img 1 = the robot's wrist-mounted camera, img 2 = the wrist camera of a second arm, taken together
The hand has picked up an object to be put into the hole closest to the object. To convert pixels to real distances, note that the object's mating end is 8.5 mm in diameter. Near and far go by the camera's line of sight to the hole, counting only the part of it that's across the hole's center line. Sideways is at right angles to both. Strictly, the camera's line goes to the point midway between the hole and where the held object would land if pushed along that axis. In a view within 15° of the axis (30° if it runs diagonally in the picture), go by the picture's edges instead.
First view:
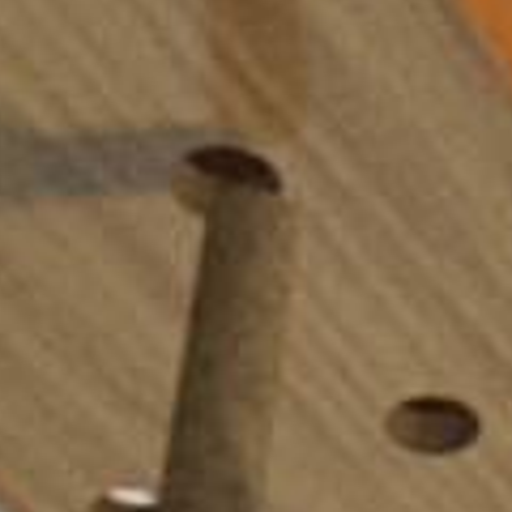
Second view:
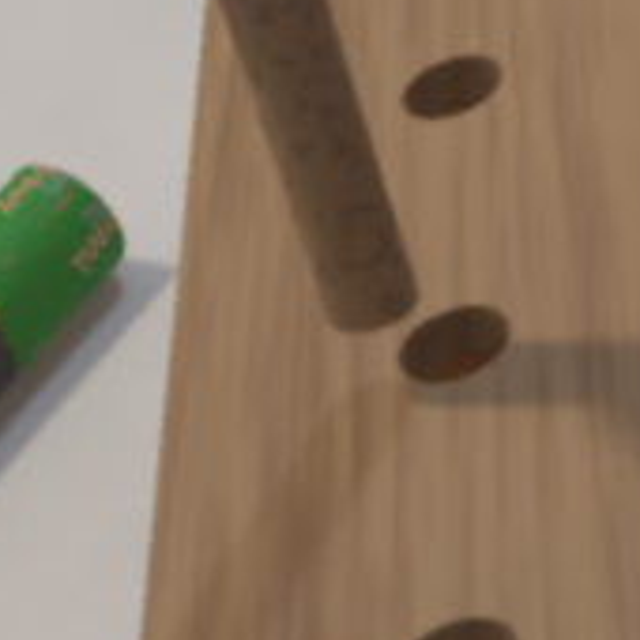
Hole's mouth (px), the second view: (454, 343)
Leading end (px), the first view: (253, 217)
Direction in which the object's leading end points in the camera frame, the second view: [0.16, 0.79, 0.59]
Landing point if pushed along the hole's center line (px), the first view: (261, 157)
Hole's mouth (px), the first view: (225, 185)
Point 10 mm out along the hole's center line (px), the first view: (214, 264)

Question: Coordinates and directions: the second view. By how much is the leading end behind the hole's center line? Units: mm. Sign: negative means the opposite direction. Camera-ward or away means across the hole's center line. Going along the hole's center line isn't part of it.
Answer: -0.4
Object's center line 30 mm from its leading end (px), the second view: (276, 10)
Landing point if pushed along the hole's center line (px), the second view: (401, 369)

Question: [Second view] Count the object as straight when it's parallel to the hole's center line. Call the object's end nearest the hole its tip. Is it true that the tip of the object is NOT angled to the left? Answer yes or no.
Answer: no

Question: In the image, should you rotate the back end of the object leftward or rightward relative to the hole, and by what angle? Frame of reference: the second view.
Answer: Leftward, 5°
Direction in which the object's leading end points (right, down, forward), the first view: [0.04, -0.76, 0.64]
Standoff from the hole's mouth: 7.7 mm
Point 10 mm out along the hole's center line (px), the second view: (417, 259)
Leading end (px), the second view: (372, 305)

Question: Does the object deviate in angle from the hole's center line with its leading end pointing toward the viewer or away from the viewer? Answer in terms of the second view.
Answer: Toward
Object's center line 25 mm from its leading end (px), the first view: (217, 458)
